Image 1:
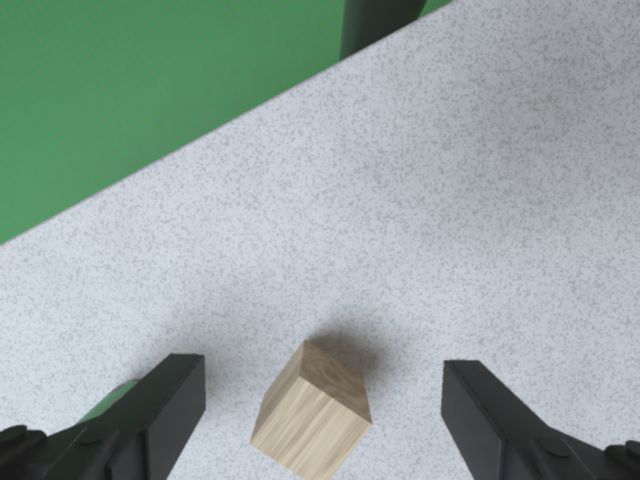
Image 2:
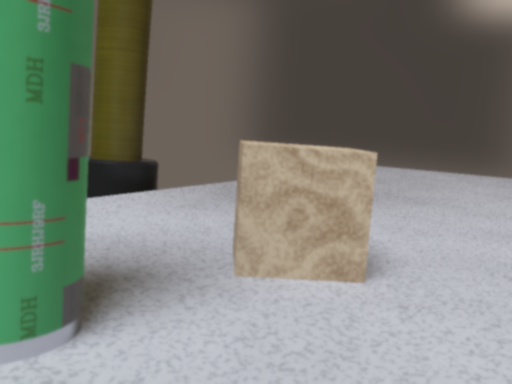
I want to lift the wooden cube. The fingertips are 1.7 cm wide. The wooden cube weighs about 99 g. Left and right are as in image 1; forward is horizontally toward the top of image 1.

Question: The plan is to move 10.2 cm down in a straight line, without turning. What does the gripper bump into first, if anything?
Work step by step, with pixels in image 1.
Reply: Path of the gripper's tip: (323, 384) to (324, 291)
Height above the table: 15.6 cm to 5.4 cm
Nothing is in the way.
Answer: Nothing
